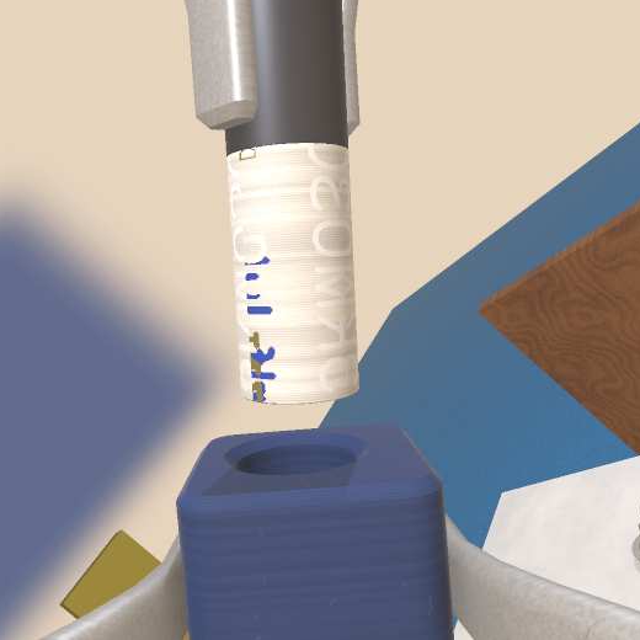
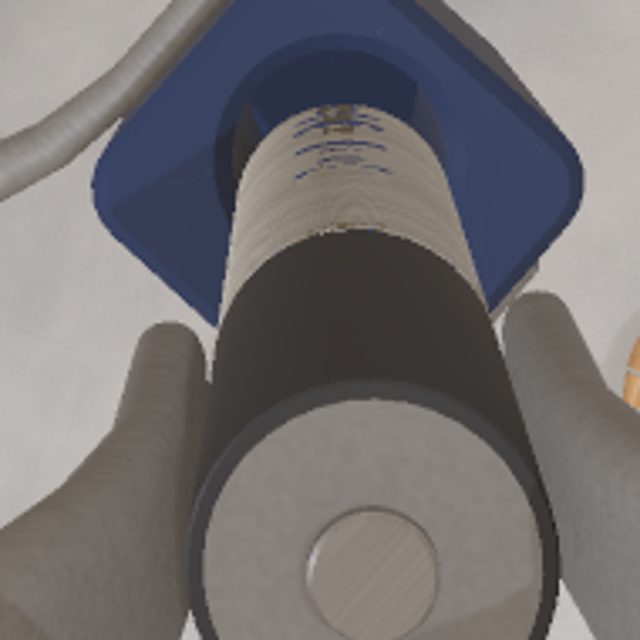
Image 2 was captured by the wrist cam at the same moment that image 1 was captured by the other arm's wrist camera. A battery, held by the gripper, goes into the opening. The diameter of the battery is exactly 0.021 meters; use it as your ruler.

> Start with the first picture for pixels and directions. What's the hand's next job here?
Shift the battery 1.7 mm left and 1.8 mm farther from the camera. Then push it straight in.
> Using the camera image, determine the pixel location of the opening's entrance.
[295, 451]
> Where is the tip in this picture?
[299, 391]
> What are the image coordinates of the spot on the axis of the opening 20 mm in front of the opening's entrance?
[286, 342]
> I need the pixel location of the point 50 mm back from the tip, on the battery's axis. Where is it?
[284, 104]
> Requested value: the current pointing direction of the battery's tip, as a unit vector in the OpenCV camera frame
[0.06, 0.99, 0.09]
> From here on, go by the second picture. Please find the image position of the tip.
[343, 210]
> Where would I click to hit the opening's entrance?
[339, 160]
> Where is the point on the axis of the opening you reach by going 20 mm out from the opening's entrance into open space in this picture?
[344, 206]
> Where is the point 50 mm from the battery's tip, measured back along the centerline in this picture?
[360, 420]
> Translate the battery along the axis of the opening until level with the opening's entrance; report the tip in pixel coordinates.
[341, 184]
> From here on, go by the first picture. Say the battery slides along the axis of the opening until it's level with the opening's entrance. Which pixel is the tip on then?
[305, 453]
